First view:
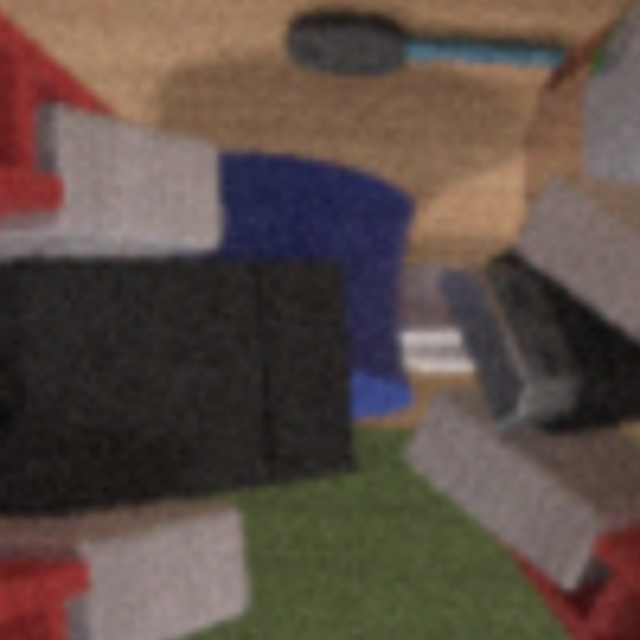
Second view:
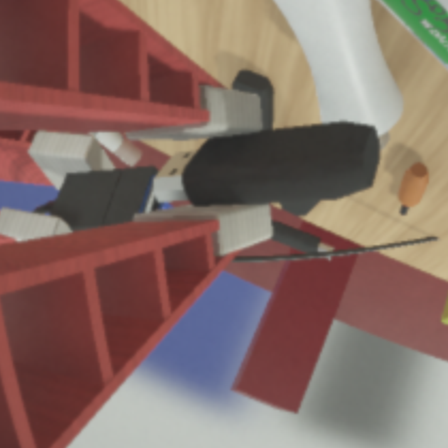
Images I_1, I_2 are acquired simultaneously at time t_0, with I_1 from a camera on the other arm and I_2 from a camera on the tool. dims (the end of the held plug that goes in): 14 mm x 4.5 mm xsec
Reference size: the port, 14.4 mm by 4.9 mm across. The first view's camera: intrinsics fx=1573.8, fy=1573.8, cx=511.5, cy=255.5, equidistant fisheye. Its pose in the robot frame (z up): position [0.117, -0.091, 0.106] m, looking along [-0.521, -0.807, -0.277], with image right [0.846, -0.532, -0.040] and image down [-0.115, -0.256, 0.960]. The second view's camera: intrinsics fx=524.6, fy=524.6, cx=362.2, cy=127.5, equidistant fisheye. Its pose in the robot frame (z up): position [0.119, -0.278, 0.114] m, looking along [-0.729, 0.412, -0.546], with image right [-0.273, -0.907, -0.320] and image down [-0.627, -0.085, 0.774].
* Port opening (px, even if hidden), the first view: [314, 369]
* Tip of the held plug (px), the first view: [484, 341]
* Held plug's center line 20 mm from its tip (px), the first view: [599, 334]
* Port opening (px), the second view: [152, 203]
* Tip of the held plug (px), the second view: [168, 173]
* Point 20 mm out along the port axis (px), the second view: [223, 200]
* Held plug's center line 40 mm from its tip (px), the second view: [345, 158]
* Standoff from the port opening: 10.8 mm
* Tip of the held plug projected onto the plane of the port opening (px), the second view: [131, 176]
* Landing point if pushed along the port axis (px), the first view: [408, 345]

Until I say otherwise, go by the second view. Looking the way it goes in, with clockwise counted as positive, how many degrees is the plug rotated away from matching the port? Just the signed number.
+21.8

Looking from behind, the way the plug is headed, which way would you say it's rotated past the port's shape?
Clockwise.

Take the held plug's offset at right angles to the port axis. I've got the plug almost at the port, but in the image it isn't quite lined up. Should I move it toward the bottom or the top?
bottom

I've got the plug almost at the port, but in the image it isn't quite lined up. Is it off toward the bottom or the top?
top

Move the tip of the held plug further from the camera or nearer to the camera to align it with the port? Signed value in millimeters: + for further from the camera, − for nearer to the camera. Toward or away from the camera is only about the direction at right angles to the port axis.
7.1

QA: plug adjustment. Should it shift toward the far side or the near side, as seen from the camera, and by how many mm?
Far side, 7.1 mm

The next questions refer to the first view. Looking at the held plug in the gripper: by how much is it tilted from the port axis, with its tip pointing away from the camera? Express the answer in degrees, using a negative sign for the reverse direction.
0.0
